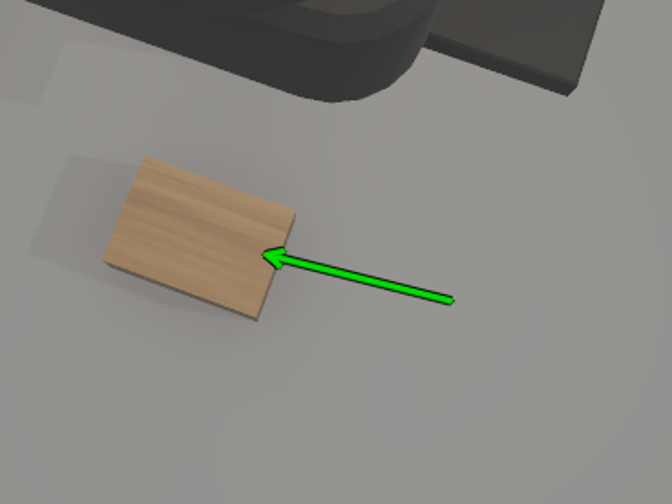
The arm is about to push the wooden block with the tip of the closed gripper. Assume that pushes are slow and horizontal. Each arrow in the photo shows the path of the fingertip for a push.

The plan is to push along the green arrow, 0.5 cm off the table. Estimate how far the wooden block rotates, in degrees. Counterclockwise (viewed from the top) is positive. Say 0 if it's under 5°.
0
